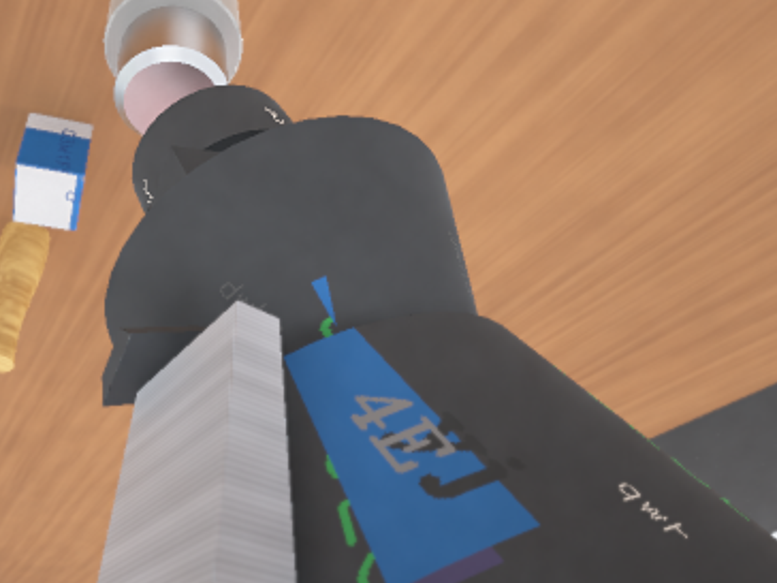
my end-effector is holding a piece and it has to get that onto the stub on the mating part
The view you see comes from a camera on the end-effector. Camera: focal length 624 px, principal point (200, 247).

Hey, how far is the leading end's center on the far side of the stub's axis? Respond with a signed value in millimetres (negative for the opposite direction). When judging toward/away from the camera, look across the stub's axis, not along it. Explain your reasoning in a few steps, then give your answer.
Leading end at (212, 160), stub at (171, 104)
Gap along the axis ≈ 20.0 mm
Pushed straight on, it lands at (210, 93)
Its miss has a component of 10.3 px towards the camera
Scale that way ≈ 4.32 px/mm
Offset = 10.3 / 4.32 = 2.4 mm
Answer: -2.4

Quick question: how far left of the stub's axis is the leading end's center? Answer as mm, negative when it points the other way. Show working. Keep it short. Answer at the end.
Leading end at (212, 160), stub at (171, 104)
Gap along the axis ≈ 20.0 mm
Pushed straight on, it lands at (210, 93)
Its miss has a component of 38.3 px right
Scale that way ≈ 5.11 px/mm
Offset = 38.3 / 5.11 = 7.5 mm
Answer: -7.5

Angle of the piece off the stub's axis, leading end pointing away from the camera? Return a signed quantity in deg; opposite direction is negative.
4

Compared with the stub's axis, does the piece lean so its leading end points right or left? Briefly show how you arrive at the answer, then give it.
Leading end at (212, 160)
50 mm back along its center line: (357, 397)
If it were straight, that would be at (224, 433)
The difference has a component of 132.3 px right
At about 8.39 px/mm, that's 132.3 / 8.39 = 15.8 mm
Its rear end leans asin(15.8 / 50) = 18° that way, so its leading end points left
Answer: Left
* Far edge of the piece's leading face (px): (213, 222)
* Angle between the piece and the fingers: 21 deg
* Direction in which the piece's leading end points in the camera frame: [-0.33, -0.66, 0.68]
